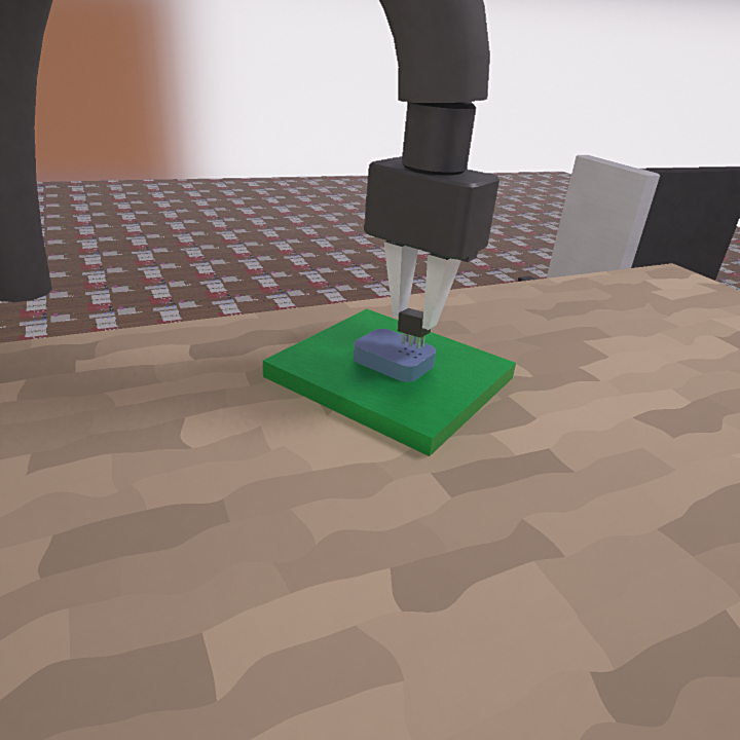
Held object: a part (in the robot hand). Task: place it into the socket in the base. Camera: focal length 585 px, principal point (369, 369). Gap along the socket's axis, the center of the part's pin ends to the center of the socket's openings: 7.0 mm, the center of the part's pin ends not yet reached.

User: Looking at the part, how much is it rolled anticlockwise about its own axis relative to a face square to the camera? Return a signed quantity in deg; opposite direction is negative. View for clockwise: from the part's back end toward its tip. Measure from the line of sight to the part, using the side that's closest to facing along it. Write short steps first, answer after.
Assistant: Across its tip, its midline runs from (404, 342) to (421, 347)
Square to the camera, that would run from (402, 344) to (422, 345)
So it's rolled about 30° clockwise
Answer: -30
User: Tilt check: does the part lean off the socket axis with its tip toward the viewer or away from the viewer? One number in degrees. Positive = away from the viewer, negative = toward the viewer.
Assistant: -5
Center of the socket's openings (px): (410, 352)
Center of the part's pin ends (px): (412, 345)
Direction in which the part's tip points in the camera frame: [-0.04, 0.91, 0.42]
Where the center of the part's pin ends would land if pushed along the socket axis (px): (411, 351)
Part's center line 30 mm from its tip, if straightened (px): (416, 315)
